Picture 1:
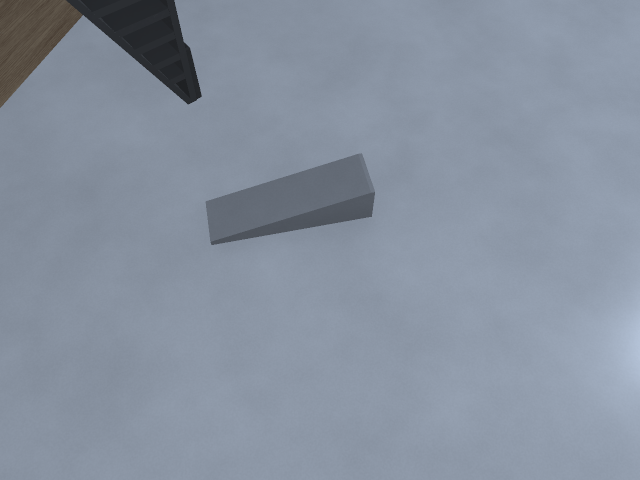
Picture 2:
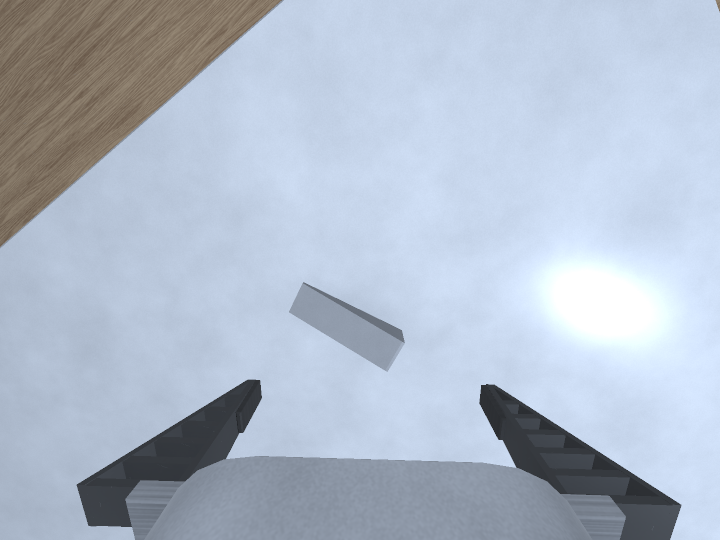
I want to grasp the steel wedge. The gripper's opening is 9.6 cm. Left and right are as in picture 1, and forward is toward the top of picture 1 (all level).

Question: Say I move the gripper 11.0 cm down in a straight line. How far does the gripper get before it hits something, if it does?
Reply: About 8.6 cm
